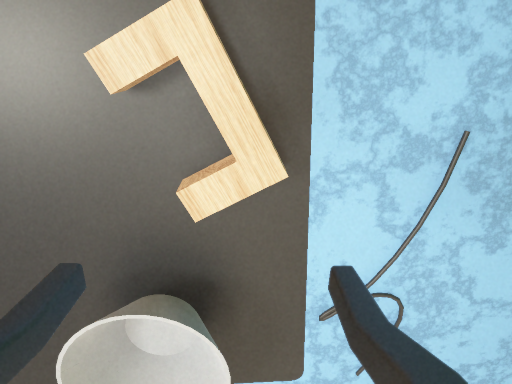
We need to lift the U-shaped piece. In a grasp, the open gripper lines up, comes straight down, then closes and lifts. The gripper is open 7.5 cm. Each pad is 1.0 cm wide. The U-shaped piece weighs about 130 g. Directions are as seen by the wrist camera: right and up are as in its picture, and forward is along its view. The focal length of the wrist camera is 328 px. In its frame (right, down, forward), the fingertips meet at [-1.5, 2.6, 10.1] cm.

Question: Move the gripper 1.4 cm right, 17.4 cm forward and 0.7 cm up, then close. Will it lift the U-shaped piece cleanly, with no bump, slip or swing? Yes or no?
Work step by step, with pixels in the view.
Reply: Open fingertips: [209, 214] and [299, 216]
Their height above the table: 1.9 cm
Way in: a finger hits the U-shaped piece at [207, 215].
Answer: No
